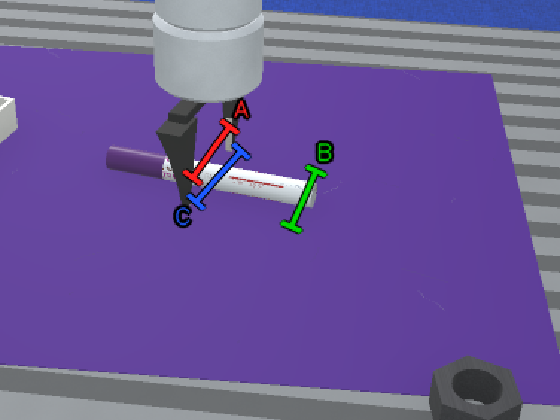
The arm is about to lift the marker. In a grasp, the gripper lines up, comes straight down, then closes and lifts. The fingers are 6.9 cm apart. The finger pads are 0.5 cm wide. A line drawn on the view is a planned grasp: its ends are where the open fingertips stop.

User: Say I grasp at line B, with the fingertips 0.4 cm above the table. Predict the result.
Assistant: It's held firmly, and lifts cleanly.
